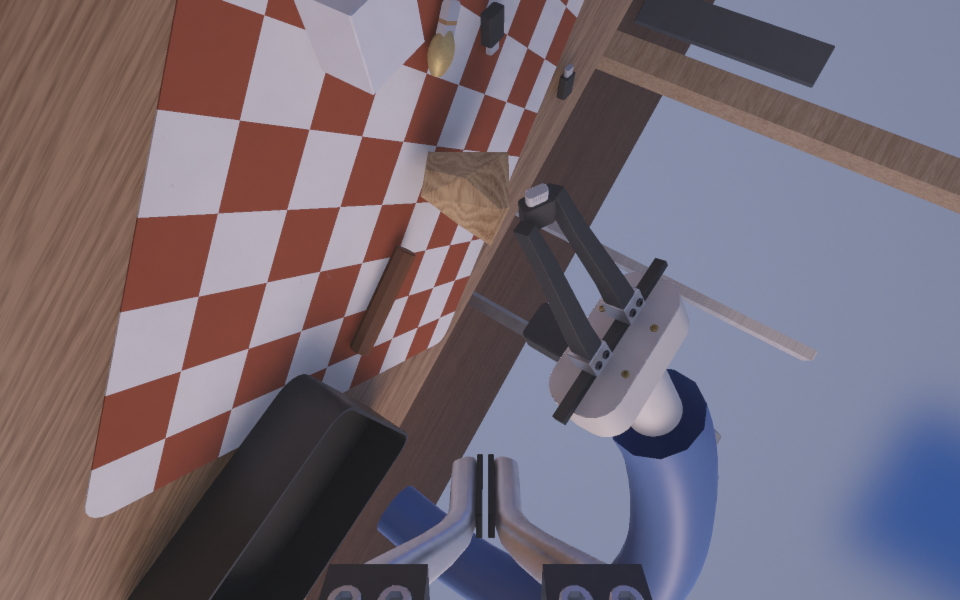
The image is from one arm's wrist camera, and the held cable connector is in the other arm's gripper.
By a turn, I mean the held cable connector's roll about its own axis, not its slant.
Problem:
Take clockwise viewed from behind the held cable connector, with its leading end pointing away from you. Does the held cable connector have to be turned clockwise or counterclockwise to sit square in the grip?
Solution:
clockwise
